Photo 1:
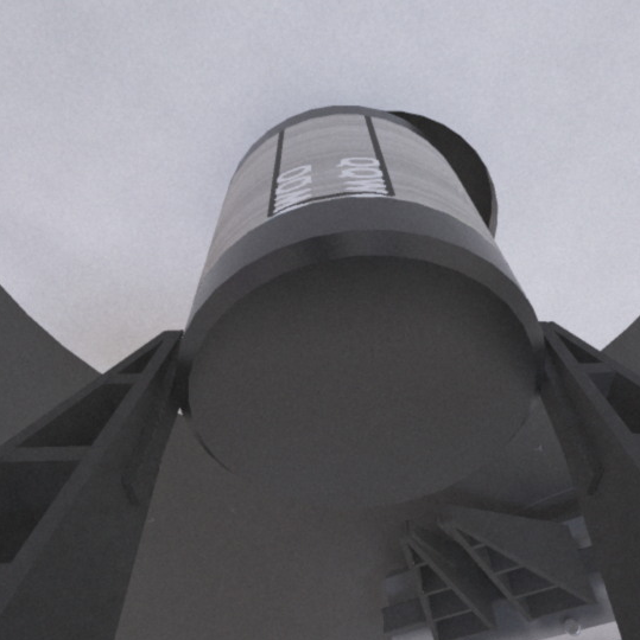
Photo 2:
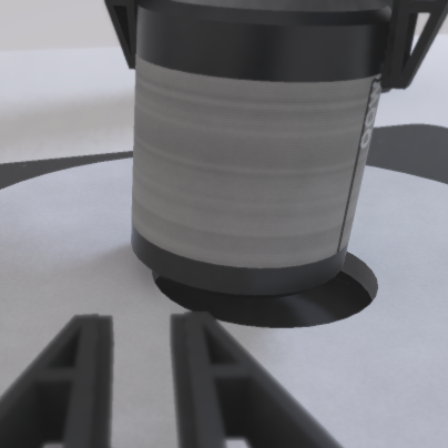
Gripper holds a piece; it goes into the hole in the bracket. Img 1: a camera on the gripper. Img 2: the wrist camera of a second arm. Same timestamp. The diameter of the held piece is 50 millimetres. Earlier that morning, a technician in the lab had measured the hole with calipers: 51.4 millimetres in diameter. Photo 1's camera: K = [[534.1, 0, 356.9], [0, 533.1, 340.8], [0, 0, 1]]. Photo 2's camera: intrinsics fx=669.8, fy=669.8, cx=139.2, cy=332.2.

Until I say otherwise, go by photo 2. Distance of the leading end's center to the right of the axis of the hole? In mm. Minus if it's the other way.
-7
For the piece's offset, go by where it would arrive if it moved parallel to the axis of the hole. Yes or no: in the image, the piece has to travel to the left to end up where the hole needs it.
No
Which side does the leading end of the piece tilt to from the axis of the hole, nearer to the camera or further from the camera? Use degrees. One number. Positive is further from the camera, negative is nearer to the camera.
1
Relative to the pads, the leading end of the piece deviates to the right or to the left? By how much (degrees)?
3° left
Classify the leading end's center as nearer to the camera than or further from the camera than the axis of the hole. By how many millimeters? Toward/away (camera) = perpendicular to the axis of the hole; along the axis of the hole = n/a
6 mm further
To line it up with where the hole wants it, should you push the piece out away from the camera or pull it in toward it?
Pull in
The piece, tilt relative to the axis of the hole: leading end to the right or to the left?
left
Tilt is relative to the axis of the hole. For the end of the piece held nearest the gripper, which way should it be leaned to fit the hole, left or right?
left
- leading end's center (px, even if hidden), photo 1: (344, 225)
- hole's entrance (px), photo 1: (381, 232)
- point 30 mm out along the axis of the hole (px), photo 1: (392, 309)
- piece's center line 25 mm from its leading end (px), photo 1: (351, 287)
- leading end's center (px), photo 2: (235, 252)
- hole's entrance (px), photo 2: (262, 272)
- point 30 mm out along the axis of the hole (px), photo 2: (275, 142)
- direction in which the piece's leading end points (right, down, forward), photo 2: [-0.03, 0.85, 0.53]
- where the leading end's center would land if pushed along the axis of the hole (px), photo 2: (234, 260)
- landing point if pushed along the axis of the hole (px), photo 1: (343, 221)
